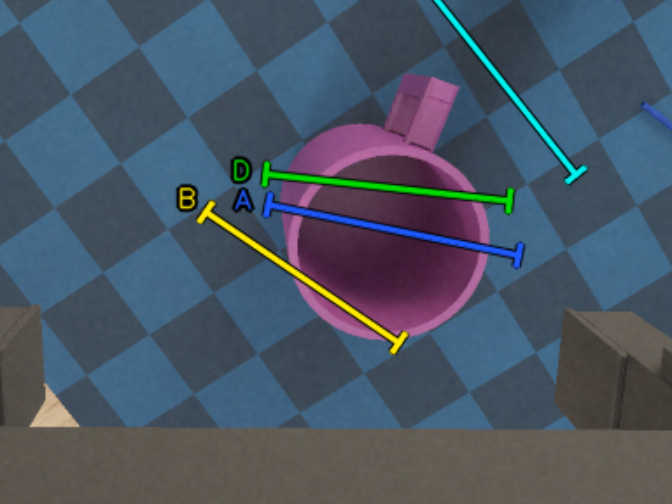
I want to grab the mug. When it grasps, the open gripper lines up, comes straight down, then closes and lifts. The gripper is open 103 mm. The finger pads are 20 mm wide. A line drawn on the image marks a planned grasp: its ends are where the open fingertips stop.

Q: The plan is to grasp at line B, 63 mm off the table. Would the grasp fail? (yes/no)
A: yes
